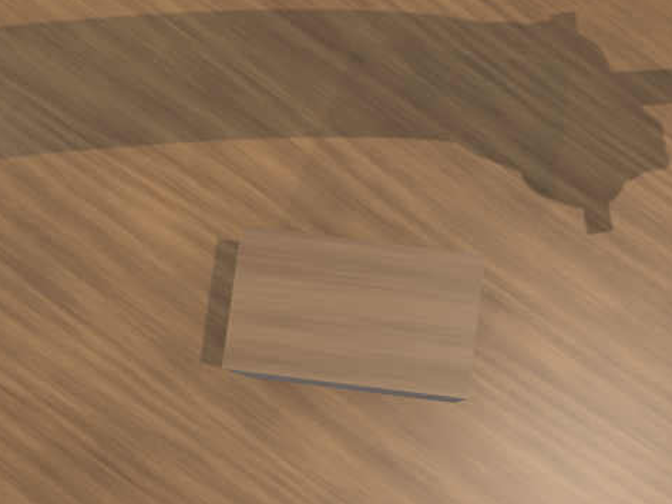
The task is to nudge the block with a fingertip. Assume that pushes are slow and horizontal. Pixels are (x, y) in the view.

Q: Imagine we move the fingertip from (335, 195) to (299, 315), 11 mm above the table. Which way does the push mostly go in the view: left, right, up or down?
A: down

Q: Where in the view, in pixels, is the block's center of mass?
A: (356, 321)

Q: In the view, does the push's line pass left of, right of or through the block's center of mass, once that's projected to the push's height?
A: Left of it

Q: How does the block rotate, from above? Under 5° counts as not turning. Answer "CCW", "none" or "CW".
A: CCW
